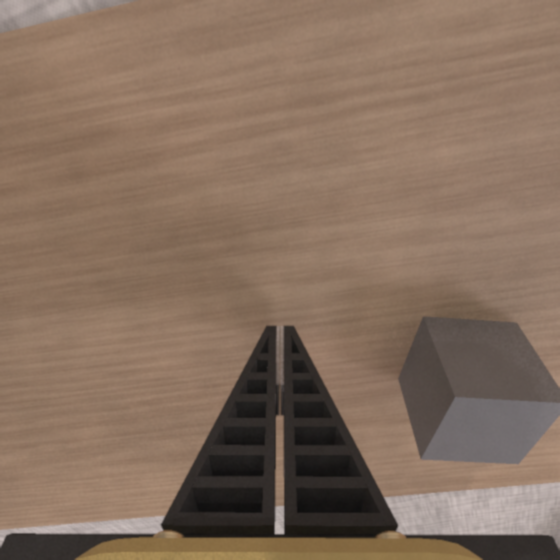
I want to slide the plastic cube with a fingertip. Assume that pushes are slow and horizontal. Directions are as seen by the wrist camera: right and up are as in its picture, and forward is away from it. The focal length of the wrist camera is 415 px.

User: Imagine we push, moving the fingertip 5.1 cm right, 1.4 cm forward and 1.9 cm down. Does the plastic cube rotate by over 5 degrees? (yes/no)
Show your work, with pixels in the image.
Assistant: The push goes from (280, 341) to (433, 391).
In the image, it goes mostly right.
The center of mass is at (470, 389). Projected to the push's height, it's at (461, 370).
The push's line passes below the center of mass.
Pushing right, below the center of mass, turns it counterclockwise.
Answer: yes

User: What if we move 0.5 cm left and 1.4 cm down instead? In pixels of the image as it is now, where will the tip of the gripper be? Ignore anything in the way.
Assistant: (263, 388)

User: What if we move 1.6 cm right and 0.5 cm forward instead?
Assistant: (332, 339)
